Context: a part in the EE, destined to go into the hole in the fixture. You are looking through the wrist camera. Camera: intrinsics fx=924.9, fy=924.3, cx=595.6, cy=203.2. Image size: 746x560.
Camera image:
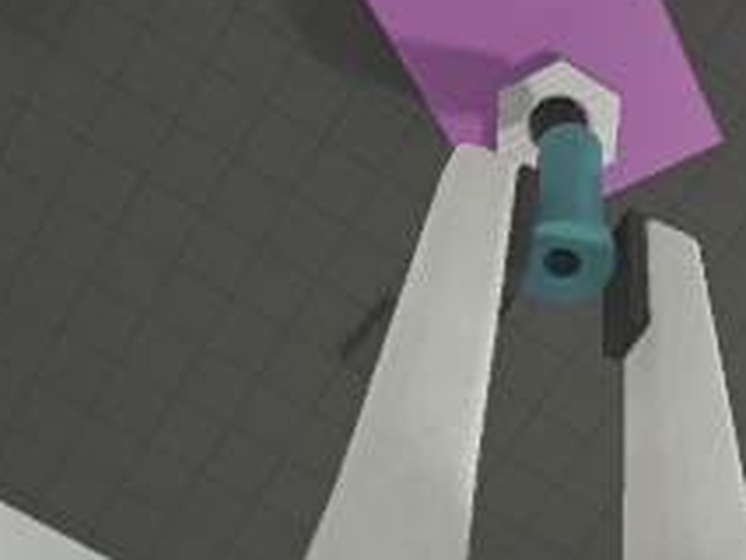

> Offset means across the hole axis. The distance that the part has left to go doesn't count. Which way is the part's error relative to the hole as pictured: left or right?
Right
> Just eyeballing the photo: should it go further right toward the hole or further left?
It should go further left.
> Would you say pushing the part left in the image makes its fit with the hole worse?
No
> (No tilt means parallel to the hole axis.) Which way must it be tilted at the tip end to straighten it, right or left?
left
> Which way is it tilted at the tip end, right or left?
right
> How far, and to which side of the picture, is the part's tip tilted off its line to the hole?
7° to the right
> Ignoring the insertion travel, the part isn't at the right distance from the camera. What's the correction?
Move it farther from the camera.
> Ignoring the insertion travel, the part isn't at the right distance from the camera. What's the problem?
It's too close to the camera.
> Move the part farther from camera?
Yes
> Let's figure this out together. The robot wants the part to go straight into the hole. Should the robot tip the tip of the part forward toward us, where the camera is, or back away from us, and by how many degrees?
Back away from us, 10 degrees.
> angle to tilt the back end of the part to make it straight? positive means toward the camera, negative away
+10°
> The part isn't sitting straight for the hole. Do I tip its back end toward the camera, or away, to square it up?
Toward
